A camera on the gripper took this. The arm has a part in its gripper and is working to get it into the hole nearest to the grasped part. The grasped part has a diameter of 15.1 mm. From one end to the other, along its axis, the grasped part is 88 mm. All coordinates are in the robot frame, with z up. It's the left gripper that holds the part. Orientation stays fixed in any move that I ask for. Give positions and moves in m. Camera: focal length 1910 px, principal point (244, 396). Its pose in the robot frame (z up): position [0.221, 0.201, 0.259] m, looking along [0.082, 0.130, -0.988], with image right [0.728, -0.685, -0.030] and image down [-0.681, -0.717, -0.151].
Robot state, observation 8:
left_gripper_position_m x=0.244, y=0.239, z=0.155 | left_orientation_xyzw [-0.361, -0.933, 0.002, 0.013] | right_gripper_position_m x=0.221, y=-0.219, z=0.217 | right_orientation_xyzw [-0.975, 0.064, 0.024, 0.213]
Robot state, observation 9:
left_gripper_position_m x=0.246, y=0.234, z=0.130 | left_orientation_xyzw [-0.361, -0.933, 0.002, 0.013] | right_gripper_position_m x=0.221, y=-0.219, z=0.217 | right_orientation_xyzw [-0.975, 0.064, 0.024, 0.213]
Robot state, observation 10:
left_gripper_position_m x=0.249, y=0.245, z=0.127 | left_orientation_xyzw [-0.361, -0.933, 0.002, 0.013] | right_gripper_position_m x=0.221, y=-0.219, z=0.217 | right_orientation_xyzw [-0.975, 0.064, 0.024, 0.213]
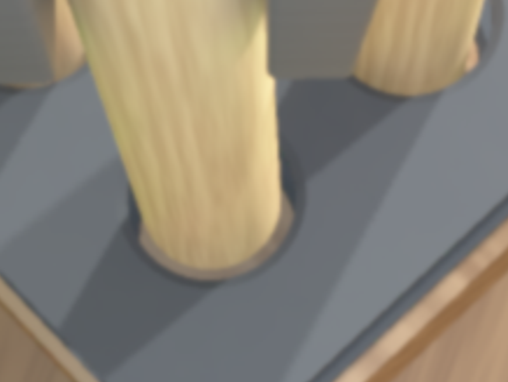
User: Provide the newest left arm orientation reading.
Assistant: [-0.361, -0.933, 0.002, 0.013]
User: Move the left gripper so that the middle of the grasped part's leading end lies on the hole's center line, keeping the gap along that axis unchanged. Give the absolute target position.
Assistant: x=0.250, y=0.246, z=0.127
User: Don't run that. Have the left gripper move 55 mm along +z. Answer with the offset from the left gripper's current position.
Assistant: x=0.000, y=0.000, z=0.055
